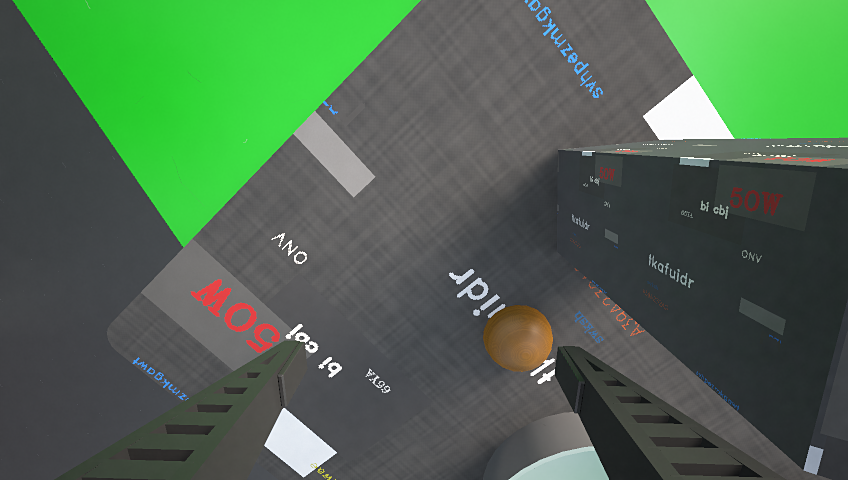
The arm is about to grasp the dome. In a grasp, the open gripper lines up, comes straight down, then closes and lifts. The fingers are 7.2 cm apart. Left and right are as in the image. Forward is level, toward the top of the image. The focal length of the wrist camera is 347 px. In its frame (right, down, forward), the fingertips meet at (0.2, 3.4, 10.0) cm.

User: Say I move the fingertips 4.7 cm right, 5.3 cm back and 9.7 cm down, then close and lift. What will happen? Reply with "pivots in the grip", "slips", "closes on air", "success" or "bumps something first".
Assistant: closes on air

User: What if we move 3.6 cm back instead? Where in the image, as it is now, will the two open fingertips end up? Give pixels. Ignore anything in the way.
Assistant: (317, 454) and (543, 460)

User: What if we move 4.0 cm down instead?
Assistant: (341, 296) and (521, 299)
